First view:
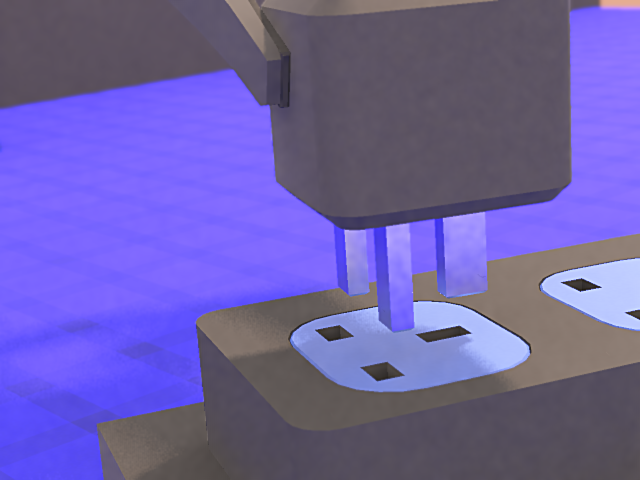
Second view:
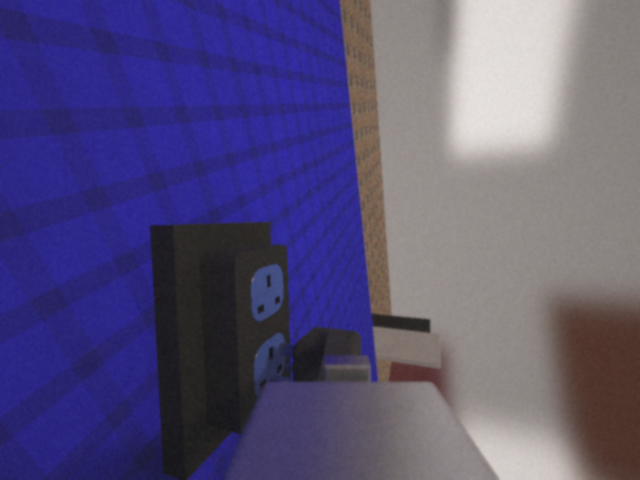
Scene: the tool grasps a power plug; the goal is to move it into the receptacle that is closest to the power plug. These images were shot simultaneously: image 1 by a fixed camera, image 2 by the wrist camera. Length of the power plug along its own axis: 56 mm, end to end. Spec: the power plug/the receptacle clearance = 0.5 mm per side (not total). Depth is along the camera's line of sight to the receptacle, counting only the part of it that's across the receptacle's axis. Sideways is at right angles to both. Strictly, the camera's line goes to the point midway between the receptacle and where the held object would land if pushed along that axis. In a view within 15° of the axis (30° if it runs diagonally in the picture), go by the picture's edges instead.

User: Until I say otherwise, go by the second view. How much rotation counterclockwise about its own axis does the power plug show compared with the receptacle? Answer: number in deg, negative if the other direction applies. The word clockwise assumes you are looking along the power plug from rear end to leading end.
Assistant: -3.3

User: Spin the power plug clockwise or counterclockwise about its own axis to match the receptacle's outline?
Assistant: counterclockwise

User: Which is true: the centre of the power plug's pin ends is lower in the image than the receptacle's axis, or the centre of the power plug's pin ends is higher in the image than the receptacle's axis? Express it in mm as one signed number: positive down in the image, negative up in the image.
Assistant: -3

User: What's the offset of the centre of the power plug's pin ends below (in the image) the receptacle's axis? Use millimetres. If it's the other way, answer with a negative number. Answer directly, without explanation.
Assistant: -3

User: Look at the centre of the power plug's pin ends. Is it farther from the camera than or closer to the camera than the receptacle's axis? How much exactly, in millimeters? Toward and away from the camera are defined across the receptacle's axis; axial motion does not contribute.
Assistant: 2 mm closer

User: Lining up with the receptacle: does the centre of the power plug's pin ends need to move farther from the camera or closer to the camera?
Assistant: farther
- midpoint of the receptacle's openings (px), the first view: (406, 341)
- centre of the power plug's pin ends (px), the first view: (424, 299)
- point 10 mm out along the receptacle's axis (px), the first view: (403, 288)
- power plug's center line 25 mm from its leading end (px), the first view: (417, 162)
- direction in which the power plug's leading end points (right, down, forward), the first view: [0.07, 0.96, 0.27]
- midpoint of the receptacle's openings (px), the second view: (271, 363)
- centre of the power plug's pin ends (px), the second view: (279, 359)
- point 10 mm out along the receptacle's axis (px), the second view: (283, 365)
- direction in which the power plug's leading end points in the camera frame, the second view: [-0.94, 0.00, 0.34]
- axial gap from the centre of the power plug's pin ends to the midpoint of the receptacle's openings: 7 mm
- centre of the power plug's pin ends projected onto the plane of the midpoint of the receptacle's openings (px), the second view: (271, 358)
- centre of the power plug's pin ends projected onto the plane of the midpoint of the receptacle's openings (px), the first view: (425, 337)

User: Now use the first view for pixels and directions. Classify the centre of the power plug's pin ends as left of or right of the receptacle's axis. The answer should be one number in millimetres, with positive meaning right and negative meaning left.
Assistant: 4
